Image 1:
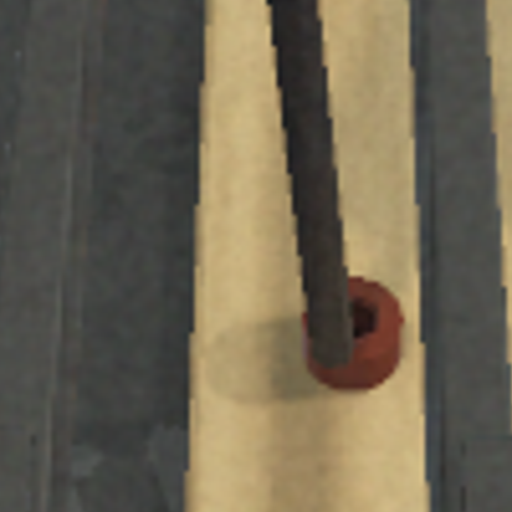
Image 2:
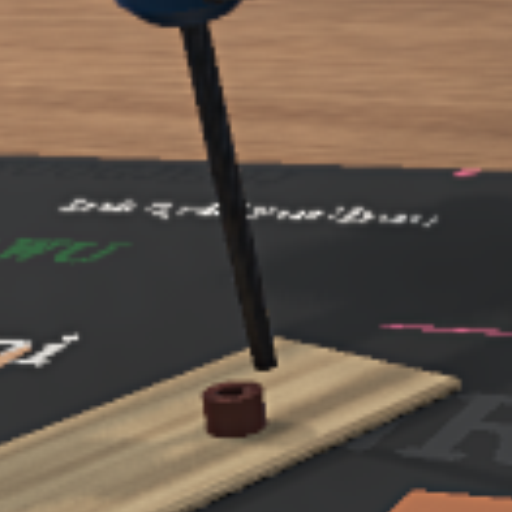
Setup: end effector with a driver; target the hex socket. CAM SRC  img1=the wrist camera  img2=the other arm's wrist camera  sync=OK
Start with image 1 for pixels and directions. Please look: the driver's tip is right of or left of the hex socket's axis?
left
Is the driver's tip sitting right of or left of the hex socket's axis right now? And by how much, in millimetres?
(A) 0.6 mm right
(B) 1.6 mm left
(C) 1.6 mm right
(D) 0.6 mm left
B
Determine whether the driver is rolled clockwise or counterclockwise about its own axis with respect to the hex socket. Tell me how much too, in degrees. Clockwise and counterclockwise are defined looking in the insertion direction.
Can't tell exactly from this view: somewhere between 34° clockwise and 1° clockwise. I'd look again from closer, or from another side.
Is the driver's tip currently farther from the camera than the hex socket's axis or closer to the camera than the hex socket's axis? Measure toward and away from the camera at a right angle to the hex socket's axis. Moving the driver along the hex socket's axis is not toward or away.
closer
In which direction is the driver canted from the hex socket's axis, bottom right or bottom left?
right
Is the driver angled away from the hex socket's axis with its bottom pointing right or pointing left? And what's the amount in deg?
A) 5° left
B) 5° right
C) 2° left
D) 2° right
B
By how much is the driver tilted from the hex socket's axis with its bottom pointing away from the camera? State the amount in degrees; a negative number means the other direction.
-10
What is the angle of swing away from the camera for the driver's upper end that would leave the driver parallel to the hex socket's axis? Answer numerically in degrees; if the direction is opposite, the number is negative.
-10
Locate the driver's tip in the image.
(333,354)
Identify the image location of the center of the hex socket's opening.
(353,318)
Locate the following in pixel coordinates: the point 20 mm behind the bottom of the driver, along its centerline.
(314,188)
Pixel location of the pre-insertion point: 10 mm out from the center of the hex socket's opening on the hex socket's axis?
(355,255)
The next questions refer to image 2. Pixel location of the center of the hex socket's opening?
(232,391)
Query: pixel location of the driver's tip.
(265,365)
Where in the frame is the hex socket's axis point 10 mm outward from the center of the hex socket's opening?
(223,324)
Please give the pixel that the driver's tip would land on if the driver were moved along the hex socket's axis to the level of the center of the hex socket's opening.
(267,382)
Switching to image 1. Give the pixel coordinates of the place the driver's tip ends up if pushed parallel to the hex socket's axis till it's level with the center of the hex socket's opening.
(333,369)
